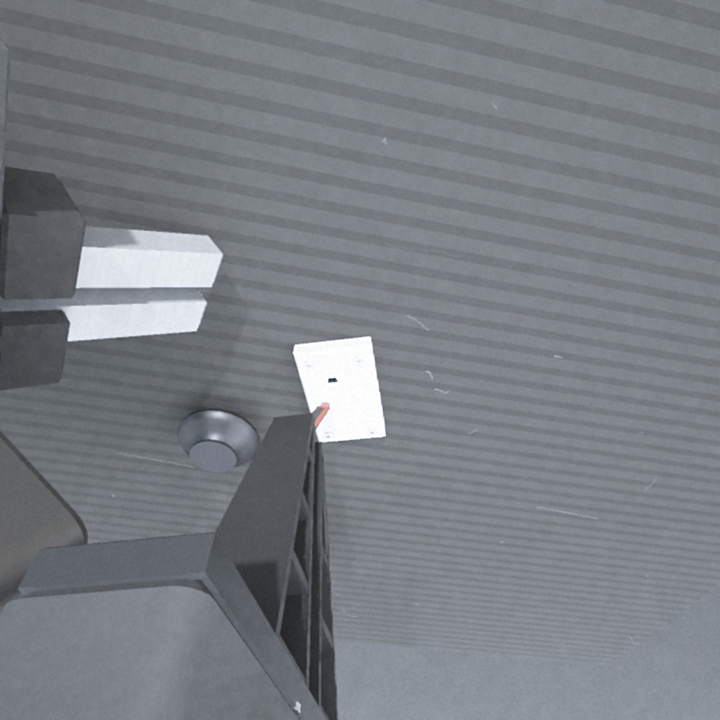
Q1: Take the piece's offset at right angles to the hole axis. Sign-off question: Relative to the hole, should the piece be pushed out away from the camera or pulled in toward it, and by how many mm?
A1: In toward the camera, 8 mm
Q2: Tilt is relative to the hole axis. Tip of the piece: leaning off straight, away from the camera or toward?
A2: Away
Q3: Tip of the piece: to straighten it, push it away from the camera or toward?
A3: Toward
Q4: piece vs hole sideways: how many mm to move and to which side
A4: 2 mm, right
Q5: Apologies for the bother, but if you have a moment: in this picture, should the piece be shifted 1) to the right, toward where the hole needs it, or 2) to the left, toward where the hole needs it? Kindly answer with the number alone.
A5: 1
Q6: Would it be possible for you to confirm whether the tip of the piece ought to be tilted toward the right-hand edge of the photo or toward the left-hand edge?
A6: It ought to be tilted toward the left-hand edge.
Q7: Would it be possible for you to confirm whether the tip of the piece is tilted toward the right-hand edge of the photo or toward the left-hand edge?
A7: It is tilted toward the right-hand edge.
